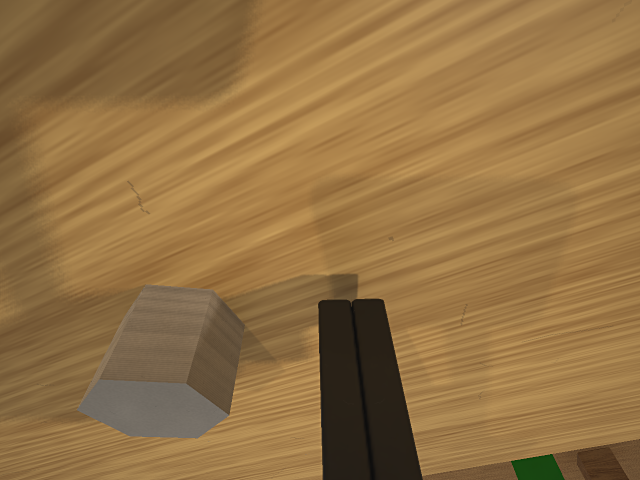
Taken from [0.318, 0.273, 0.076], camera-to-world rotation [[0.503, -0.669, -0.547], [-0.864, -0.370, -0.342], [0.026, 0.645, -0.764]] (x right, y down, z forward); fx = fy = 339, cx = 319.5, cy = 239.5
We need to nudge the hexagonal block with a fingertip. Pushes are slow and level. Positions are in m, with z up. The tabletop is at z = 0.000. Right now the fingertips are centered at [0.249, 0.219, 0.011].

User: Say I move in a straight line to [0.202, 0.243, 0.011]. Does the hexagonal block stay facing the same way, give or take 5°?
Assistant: No

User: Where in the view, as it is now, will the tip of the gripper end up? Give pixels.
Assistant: [223, 368]
